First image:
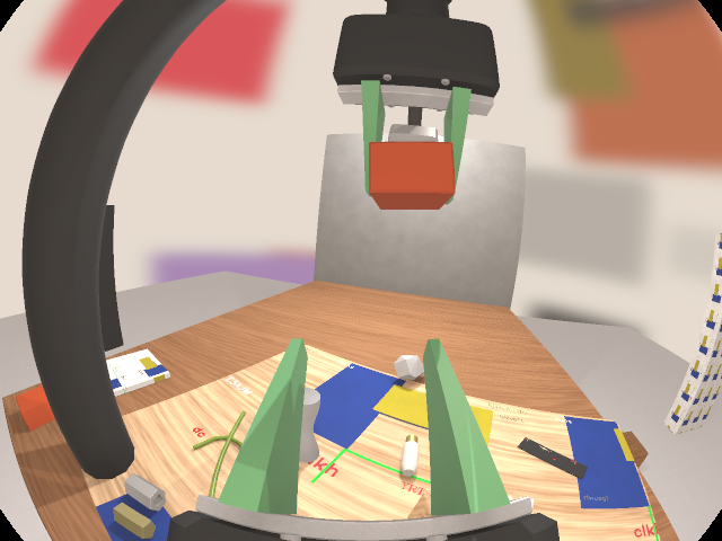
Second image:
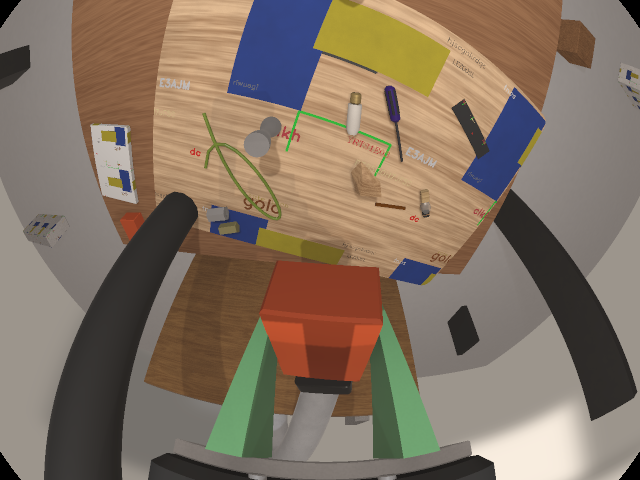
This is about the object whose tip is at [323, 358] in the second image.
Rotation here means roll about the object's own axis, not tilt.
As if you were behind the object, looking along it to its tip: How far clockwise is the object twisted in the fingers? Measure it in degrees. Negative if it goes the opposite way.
6
